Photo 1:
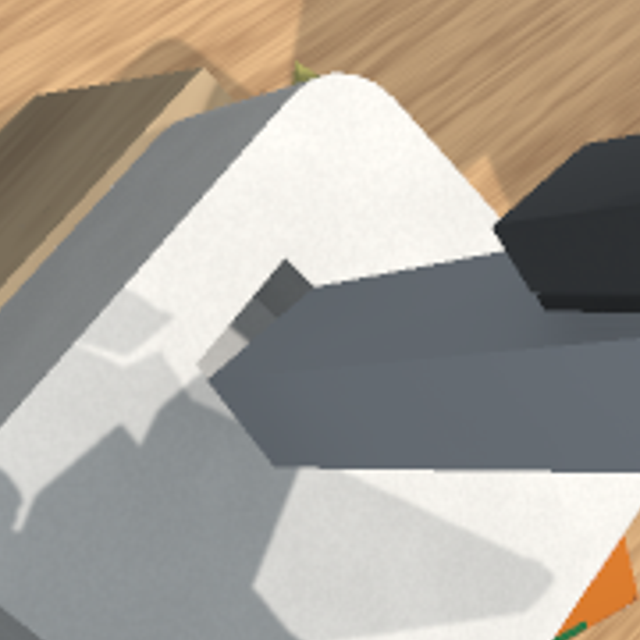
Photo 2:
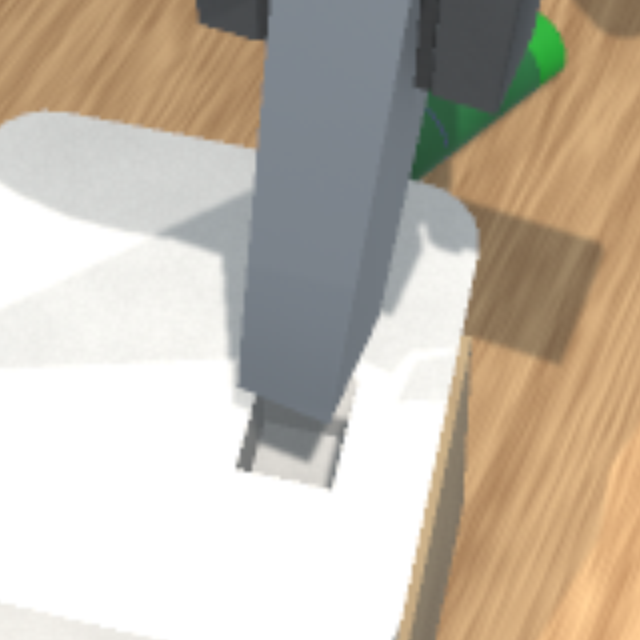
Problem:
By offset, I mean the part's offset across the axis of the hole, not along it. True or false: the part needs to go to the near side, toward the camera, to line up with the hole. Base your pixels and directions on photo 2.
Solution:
True
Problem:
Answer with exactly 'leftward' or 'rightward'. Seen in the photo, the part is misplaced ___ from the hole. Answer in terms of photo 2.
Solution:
rightward
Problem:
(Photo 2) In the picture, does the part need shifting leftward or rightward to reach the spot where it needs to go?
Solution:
It needs shifting leftward.
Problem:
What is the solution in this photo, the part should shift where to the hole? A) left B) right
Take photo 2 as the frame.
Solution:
A
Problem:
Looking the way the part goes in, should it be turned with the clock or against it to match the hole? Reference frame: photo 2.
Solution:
Against it
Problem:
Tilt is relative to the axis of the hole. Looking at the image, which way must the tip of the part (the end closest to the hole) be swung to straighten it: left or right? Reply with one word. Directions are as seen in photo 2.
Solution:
right
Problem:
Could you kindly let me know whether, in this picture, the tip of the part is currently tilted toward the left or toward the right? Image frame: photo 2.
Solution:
The tip is tilted toward the left.
